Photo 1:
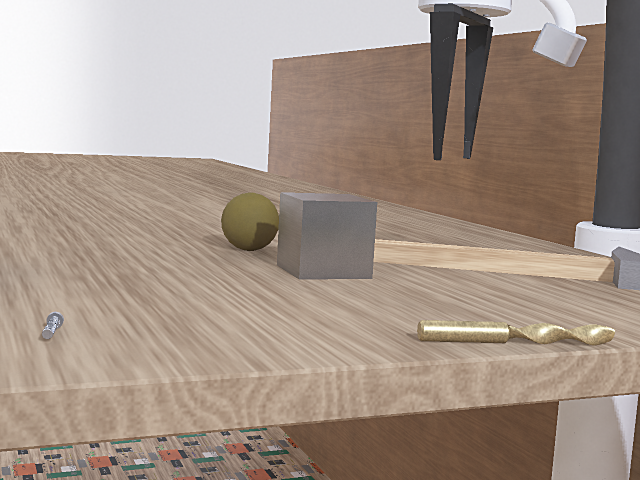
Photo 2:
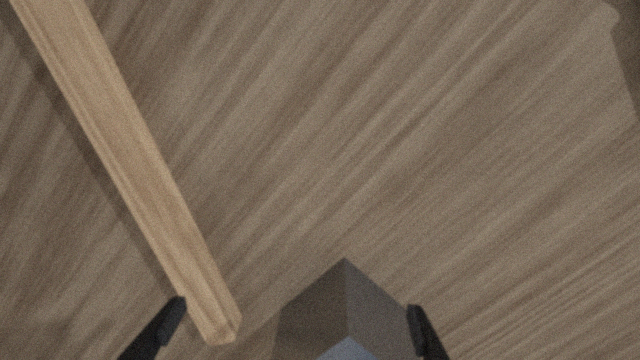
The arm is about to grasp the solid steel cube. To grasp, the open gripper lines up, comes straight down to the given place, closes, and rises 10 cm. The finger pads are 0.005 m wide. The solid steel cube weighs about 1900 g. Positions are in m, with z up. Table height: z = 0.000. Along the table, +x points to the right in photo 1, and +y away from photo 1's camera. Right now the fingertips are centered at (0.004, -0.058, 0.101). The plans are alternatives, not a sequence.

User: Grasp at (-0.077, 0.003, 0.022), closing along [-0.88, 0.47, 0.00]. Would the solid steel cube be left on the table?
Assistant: Yes.

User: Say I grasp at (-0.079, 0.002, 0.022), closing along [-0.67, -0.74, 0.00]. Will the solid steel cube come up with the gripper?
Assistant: No.
